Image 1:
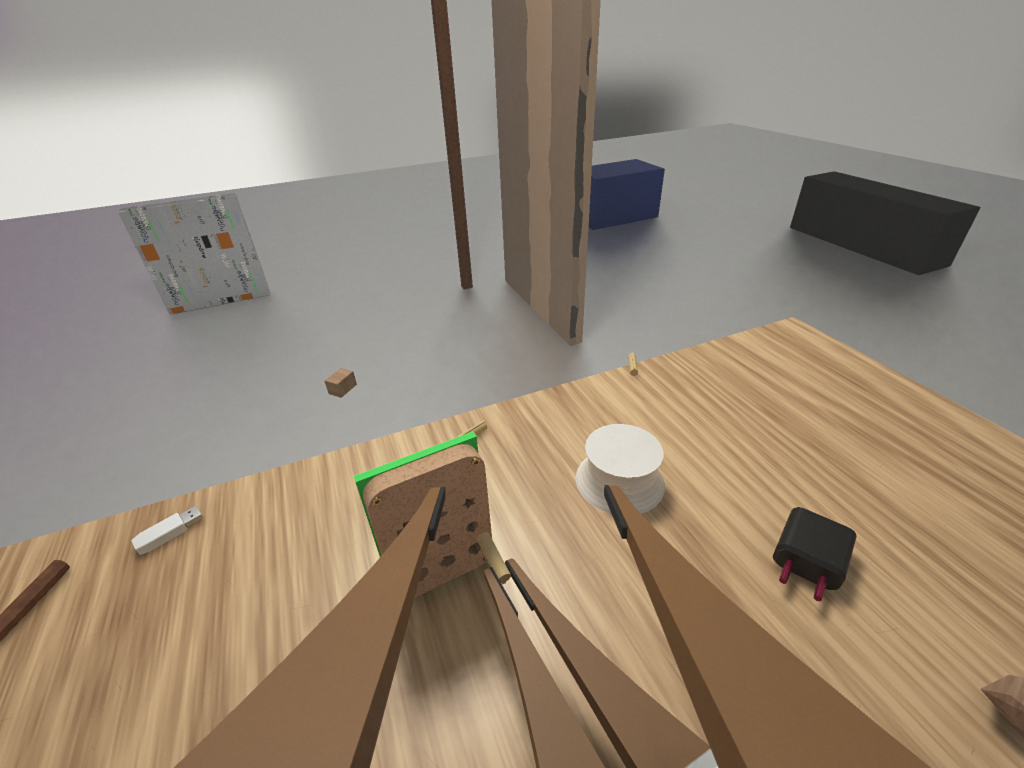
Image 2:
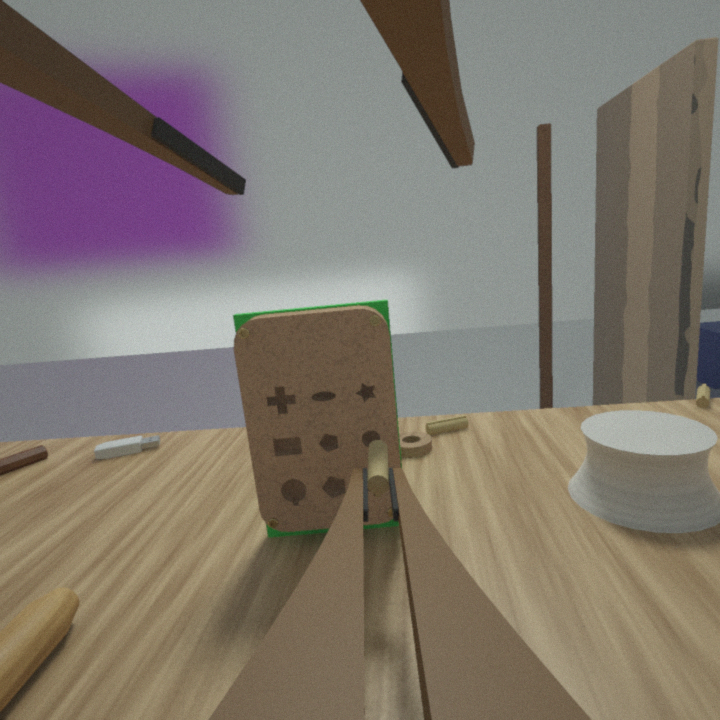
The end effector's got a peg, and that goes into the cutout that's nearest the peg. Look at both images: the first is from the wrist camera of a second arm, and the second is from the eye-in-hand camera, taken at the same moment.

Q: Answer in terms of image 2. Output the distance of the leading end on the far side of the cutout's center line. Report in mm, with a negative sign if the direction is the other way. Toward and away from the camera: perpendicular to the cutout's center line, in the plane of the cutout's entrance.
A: 0.7
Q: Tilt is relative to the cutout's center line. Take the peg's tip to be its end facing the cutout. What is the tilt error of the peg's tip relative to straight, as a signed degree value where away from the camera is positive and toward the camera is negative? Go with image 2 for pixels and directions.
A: -3.0°
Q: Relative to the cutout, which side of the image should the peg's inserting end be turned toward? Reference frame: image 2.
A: Left
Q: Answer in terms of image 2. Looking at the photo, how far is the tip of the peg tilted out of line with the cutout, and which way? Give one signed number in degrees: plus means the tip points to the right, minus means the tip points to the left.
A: 2.1°
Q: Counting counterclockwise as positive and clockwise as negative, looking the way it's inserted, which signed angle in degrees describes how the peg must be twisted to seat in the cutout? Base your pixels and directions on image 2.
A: 5.0°
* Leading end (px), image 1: (483, 536)
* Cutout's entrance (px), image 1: (472, 526)
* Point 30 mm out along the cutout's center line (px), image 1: (495, 565)
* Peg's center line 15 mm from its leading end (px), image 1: (493, 557)
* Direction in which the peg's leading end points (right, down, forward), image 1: [-0.44, -0.56, 0.70]
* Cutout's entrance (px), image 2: (371, 439)
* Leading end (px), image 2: (378, 448)
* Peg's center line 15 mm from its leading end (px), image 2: (378, 465)
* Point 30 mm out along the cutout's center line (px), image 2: (372, 469)
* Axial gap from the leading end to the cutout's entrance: 9.2 mm
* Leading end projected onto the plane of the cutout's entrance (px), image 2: (377, 440)
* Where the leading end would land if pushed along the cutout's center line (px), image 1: (476, 525)
